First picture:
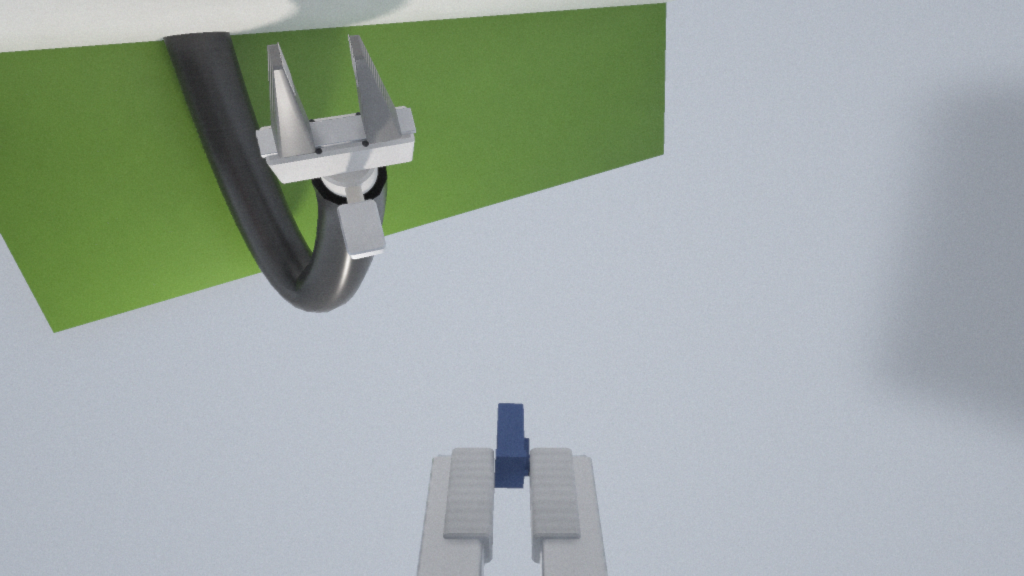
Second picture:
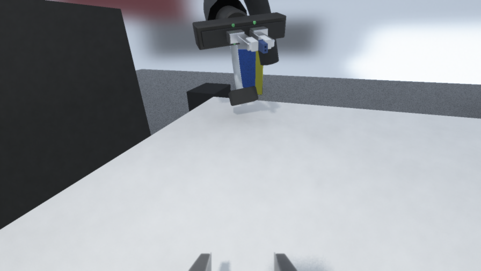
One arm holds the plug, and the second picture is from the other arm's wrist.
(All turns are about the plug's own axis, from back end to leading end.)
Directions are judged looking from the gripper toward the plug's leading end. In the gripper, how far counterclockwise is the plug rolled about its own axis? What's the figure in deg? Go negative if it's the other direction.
-2
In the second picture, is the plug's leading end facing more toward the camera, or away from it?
Toward
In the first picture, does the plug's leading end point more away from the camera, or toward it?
Away
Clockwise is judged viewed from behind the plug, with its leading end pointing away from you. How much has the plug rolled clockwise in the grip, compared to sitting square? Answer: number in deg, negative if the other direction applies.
2
